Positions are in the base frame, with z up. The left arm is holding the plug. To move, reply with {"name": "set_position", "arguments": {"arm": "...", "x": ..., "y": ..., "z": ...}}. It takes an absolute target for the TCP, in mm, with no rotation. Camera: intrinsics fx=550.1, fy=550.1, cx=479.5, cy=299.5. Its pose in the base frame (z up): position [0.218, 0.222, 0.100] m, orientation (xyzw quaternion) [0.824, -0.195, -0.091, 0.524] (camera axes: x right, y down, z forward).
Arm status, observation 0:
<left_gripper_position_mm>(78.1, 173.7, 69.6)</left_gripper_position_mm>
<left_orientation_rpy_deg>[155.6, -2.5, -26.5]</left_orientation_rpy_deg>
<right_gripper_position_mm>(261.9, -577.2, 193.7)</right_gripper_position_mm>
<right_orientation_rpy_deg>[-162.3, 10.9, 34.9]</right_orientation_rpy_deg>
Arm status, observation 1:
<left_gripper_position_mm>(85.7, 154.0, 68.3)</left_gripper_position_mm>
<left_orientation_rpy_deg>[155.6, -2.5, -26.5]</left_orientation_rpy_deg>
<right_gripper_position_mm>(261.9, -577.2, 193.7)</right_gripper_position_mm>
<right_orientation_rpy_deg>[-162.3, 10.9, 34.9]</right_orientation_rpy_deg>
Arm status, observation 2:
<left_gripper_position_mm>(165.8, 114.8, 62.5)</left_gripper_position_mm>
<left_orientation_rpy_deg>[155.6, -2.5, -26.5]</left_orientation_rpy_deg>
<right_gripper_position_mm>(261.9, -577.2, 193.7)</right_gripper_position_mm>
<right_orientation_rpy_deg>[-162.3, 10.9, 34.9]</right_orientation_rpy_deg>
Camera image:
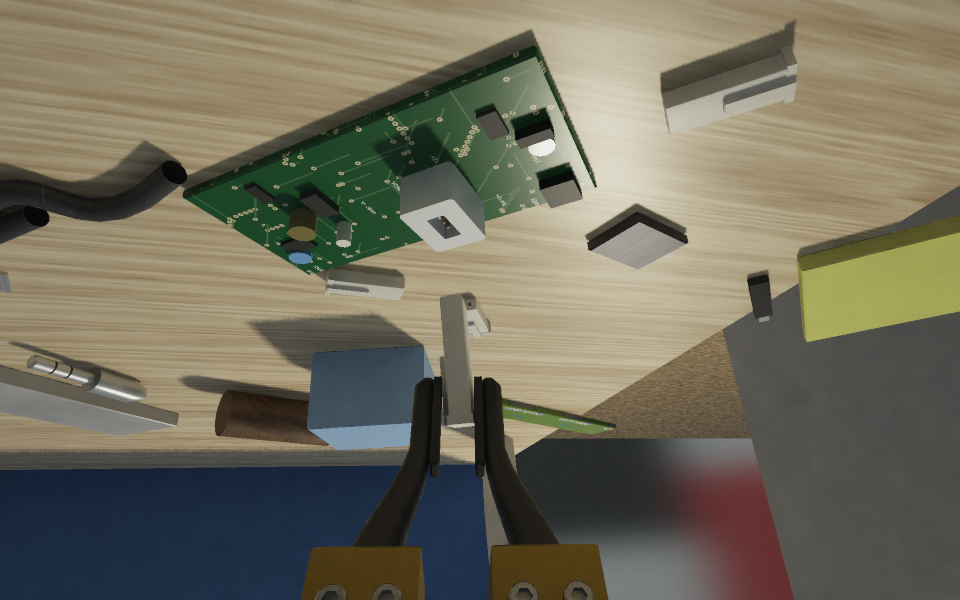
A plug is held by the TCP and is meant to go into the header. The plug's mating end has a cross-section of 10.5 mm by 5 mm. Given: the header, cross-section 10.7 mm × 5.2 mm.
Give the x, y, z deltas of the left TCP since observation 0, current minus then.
(87.7, -58.9, -7.1)
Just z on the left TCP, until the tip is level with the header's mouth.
{"name": "set_position", "arguments": {"arm": "left", "x": 165.8, "y": 114.8, "z": 33.7}}
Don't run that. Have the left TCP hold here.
{"name": "set_position", "arguments": {"arm": "left", "x": 165.8, "y": 114.8, "z": 62.5}}
